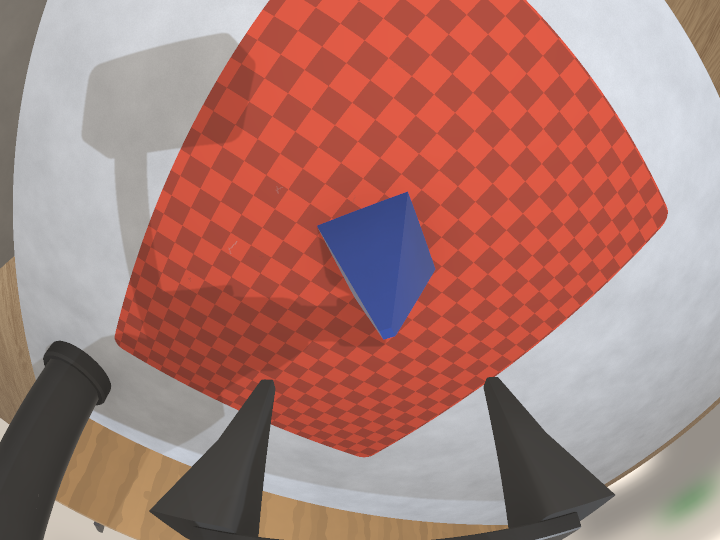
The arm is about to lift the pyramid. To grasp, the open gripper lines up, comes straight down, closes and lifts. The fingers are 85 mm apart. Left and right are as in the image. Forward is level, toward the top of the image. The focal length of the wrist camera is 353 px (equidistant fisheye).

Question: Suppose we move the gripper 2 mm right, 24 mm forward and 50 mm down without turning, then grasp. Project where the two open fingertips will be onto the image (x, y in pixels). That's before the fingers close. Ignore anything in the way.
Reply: (290, 266) and (471, 266)

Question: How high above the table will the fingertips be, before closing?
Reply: 60 mm

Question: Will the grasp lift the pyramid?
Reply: No

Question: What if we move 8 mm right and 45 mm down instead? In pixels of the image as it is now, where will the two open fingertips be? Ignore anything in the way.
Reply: (306, 312) and (476, 311)

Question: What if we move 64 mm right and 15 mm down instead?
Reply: (431, 356) and (592, 344)
